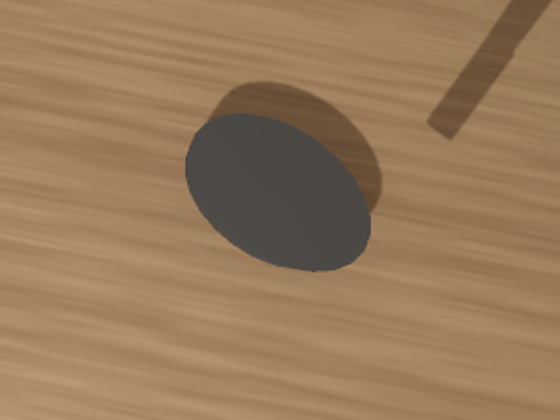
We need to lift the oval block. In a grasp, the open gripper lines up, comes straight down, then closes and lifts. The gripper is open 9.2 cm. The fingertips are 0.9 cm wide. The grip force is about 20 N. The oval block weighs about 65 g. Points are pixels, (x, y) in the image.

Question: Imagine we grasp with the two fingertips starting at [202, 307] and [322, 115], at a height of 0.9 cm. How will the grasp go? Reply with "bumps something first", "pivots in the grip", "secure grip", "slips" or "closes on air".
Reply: secure grip
